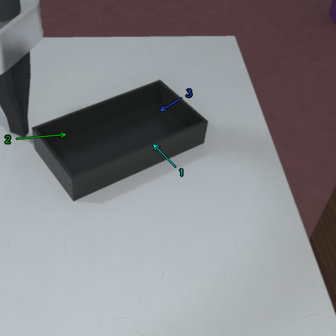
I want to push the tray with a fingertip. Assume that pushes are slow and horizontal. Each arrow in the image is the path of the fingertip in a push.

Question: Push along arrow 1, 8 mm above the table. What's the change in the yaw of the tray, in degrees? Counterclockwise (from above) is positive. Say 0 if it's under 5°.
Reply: 16
